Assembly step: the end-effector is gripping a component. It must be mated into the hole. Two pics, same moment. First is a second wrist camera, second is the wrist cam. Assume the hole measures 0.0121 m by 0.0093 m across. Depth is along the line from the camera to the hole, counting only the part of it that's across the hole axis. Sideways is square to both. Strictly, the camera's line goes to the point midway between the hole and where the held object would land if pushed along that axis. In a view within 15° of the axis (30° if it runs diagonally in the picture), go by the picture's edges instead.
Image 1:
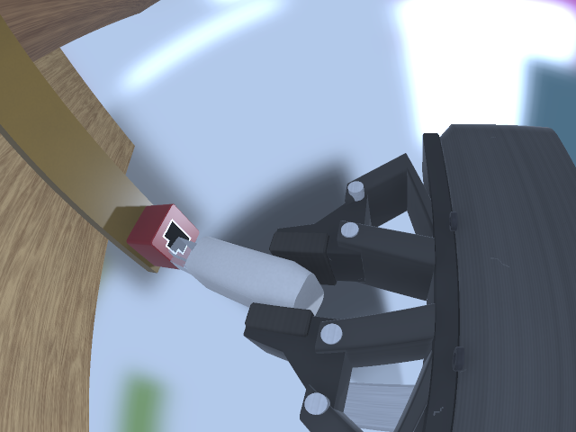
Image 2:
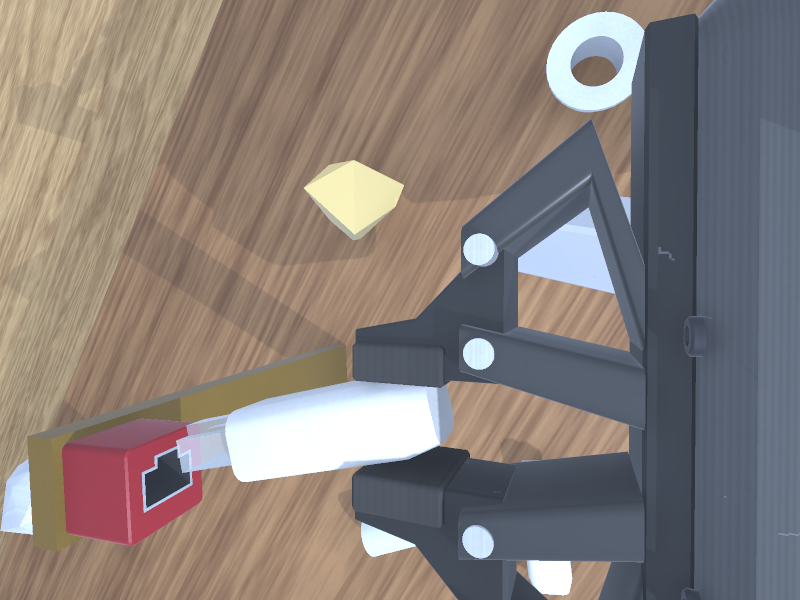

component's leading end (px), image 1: (182, 252)
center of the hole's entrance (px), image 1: (177, 237)
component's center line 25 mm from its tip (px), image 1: (228, 271)
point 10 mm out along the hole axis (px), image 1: (194, 237)
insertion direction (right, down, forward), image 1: [-0.90, 0.02, 0.44]
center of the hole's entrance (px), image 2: (168, 479)
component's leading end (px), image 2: (199, 447)
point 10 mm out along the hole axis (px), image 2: (205, 483)
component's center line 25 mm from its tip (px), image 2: (297, 430)
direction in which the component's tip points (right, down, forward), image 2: [-0.92, 0.24, 0.30]
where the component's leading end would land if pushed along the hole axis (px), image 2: (170, 444)
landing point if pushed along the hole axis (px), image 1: (168, 251)
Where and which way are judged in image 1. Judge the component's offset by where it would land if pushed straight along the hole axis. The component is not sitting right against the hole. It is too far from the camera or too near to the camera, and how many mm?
Too near to the camera, by 4.5 mm.
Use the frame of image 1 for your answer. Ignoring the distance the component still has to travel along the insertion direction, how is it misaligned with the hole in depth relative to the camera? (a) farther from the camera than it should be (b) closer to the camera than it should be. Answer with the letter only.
b
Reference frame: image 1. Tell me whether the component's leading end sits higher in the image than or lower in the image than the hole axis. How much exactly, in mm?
5.8 mm lower
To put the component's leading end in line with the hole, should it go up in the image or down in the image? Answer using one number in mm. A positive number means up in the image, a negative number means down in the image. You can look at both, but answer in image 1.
5.8
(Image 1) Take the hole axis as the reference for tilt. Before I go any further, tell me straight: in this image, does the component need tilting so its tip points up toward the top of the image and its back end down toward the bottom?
No
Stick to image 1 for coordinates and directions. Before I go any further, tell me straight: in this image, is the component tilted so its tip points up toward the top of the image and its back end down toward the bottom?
Yes
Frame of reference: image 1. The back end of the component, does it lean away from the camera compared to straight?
No
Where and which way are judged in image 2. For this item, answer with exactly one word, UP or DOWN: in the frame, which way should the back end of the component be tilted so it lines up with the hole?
DOWN
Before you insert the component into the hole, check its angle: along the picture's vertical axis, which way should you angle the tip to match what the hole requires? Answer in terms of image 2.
Up
